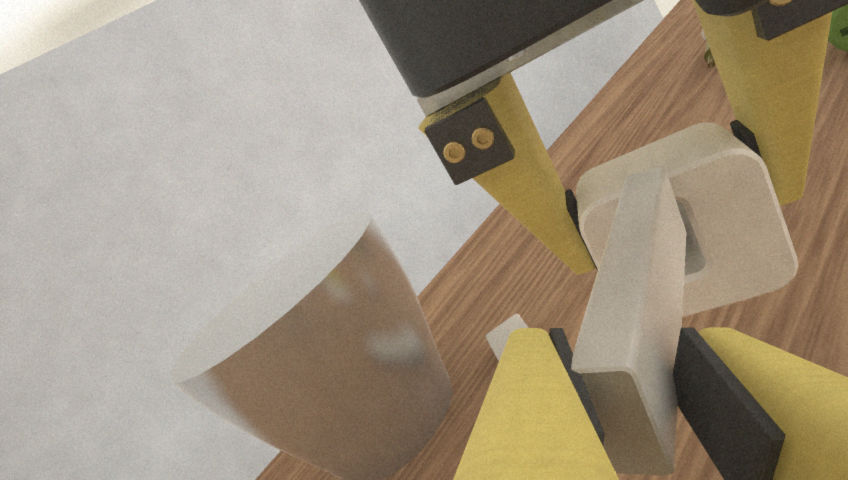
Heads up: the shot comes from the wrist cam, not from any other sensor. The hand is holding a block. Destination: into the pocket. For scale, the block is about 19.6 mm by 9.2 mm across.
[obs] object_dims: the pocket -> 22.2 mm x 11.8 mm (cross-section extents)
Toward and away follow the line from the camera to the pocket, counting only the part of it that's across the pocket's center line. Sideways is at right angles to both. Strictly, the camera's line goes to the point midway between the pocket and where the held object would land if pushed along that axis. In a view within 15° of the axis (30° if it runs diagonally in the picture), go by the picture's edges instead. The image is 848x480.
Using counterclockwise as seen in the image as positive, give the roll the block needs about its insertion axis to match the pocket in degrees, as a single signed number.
3
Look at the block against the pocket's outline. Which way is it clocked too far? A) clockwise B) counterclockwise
A
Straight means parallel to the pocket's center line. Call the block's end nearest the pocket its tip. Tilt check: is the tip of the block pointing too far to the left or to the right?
right
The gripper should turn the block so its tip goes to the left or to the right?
So the tip goes to the left.
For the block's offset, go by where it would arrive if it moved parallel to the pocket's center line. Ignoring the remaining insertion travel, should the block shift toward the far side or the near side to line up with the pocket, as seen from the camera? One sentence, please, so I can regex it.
It should shift toward the far side.
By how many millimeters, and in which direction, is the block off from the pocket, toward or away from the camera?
13.1 mm toward the camera
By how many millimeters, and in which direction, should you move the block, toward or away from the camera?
13.1 mm away from the camera
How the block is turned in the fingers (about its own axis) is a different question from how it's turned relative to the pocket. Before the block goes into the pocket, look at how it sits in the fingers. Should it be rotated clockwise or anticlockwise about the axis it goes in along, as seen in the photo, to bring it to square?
It should be rotated clockwise.
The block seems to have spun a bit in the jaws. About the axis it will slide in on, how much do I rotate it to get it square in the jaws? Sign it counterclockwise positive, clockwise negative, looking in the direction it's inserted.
-26°
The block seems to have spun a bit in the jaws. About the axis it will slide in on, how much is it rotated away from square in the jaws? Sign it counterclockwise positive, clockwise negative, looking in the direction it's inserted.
26°
